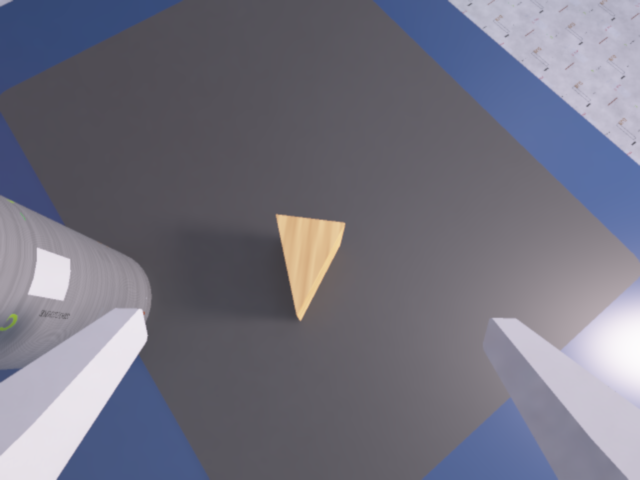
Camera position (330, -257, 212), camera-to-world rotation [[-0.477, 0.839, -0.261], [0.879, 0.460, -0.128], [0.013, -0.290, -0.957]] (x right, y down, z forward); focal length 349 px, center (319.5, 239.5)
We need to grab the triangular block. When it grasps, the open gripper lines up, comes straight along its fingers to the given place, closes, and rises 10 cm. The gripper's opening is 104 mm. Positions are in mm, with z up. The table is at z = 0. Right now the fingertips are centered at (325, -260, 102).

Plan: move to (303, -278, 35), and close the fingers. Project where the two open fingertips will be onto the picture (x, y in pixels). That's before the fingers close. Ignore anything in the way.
(204, 273) and (407, 279)

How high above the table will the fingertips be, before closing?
35 mm

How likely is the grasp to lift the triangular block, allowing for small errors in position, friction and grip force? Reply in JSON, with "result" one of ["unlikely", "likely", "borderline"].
{"result": "likely"}

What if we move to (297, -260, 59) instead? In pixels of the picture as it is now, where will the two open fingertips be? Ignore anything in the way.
(229, 270) and (463, 277)

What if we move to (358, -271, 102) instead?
(43, 408) and (409, 417)
